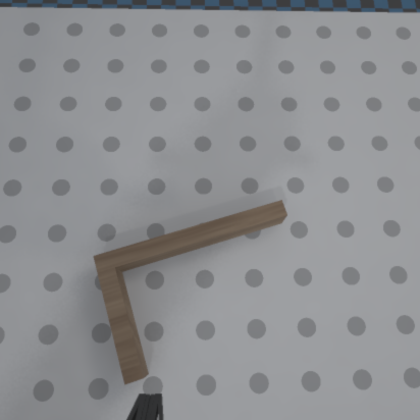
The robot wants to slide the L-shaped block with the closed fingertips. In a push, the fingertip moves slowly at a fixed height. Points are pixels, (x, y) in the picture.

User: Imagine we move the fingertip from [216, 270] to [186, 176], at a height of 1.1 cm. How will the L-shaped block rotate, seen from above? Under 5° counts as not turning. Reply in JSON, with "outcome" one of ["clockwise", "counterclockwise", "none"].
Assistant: {"outcome": "counterclockwise"}
